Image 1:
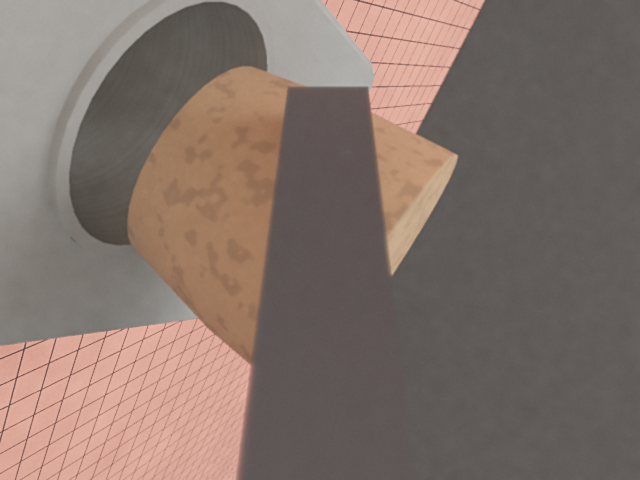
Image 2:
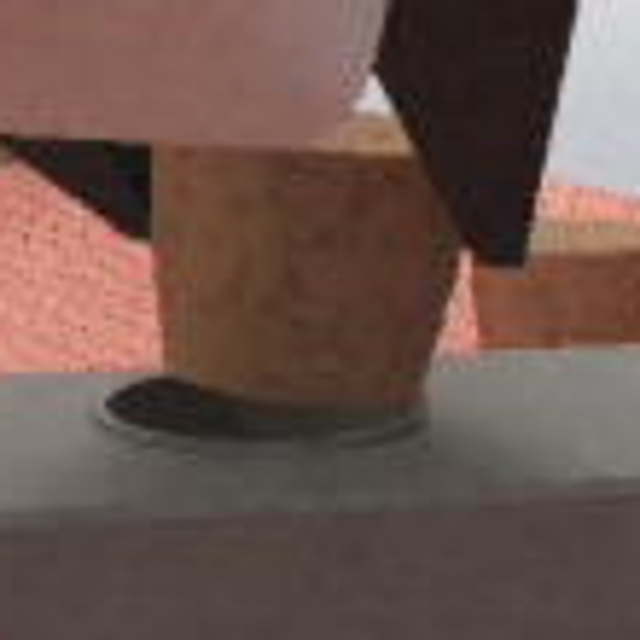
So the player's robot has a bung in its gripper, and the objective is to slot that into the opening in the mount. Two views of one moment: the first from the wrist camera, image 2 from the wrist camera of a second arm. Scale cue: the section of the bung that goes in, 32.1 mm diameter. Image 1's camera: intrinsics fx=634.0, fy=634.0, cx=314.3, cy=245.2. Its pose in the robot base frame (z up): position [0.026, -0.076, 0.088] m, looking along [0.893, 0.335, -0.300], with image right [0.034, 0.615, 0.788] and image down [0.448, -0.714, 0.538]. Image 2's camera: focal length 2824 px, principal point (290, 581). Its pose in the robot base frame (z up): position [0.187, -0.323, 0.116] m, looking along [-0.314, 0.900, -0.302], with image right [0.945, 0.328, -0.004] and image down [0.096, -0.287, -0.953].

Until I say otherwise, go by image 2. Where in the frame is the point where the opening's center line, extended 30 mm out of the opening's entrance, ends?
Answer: (258, 116)
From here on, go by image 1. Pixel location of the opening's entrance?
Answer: (180, 132)
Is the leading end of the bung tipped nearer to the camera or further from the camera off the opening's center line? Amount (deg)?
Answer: Nearer, 6°
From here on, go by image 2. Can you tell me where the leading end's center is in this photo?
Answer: (292, 374)
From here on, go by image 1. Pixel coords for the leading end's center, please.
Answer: (204, 165)
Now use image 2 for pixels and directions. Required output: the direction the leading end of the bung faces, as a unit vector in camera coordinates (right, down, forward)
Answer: [-0.10, 0.95, 0.29]
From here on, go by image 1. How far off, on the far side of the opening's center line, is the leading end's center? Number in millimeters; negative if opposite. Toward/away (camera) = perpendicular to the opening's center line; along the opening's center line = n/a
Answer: 3.3
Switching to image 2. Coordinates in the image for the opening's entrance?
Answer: (260, 401)
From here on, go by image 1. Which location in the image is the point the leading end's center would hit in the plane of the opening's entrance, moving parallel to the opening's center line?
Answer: (185, 152)
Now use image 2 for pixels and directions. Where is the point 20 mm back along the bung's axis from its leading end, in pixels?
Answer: (312, 184)
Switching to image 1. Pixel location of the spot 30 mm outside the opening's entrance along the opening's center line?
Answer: (381, 267)
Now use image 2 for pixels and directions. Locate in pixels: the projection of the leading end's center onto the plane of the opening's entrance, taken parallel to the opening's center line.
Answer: (292, 405)
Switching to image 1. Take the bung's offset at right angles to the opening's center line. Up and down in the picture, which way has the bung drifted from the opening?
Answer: Down
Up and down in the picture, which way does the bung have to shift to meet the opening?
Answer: Up
